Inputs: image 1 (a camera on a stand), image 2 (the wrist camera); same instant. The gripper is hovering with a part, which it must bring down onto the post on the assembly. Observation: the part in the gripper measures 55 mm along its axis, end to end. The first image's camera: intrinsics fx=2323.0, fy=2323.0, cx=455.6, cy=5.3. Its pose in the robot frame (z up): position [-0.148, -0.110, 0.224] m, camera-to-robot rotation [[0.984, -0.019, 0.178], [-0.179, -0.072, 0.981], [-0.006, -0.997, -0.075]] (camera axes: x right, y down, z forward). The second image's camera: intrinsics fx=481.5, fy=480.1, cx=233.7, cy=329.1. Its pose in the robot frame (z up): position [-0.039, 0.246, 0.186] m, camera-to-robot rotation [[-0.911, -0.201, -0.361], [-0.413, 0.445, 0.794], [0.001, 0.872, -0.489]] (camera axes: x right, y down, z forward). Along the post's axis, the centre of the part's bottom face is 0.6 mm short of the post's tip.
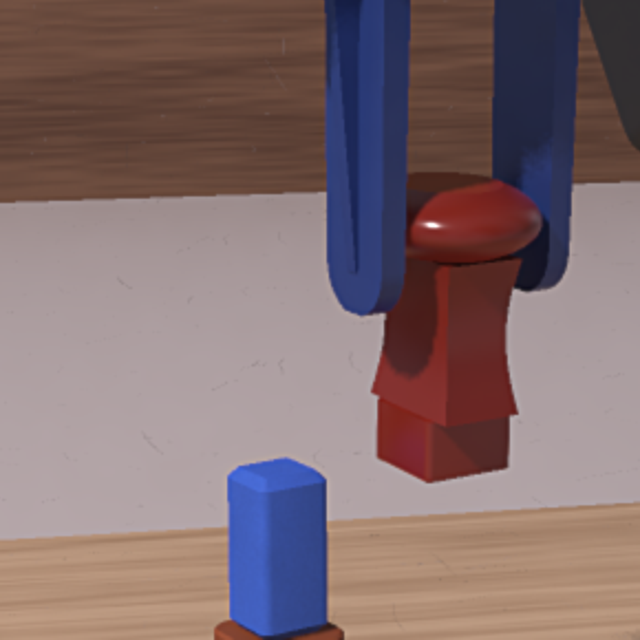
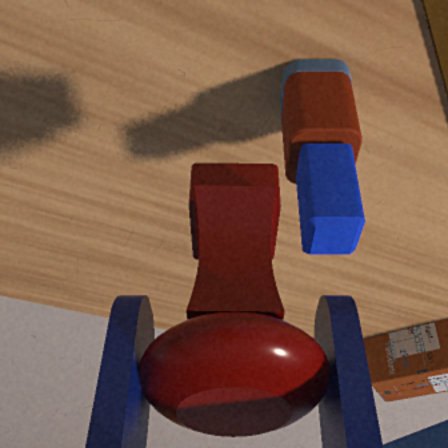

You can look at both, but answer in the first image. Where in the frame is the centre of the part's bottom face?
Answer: (442, 463)
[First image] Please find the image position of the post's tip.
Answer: (276, 467)
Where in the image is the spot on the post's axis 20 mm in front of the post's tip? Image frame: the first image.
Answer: (275, 365)
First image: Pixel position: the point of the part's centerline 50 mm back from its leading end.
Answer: (446, 206)
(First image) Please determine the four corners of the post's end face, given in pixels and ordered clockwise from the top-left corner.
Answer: (237, 466), (286, 457), (316, 469), (266, 479)
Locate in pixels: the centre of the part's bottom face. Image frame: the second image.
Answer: (234, 195)
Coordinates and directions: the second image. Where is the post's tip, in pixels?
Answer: (333, 241)
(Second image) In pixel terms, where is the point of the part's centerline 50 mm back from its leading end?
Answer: (234, 390)
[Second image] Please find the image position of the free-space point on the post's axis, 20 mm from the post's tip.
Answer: (341, 305)
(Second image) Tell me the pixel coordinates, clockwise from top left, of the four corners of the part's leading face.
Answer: (190, 161), (278, 162), (271, 225), (195, 224)
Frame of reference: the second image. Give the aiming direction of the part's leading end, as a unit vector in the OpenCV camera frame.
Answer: [0.00, -0.85, 0.52]
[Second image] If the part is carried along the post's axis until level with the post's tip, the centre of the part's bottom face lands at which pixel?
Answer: (234, 193)
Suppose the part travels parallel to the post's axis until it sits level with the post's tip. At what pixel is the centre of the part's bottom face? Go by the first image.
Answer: (442, 465)
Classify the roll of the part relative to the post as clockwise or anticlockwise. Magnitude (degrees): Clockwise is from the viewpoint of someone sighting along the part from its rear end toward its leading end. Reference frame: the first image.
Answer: clockwise, 1°
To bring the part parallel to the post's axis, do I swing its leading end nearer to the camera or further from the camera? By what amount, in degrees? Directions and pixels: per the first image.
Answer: nearer, 2°
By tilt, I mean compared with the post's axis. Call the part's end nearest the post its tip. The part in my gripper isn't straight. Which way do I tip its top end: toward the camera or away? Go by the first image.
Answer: Away from the camera.
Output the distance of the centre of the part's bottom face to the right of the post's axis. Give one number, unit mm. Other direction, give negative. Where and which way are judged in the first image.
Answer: +31.7
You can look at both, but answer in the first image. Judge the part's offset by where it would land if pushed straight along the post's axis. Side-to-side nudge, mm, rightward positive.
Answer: -31.7 mm
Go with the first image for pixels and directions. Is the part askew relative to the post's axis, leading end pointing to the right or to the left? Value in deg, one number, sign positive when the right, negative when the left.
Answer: -1
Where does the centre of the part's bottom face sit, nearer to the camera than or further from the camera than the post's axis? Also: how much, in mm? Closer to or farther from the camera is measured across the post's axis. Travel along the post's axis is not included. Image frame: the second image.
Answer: nearer, 21.1 mm
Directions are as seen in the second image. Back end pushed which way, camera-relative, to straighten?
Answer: Away from the camera.
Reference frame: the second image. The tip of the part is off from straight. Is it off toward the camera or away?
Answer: away
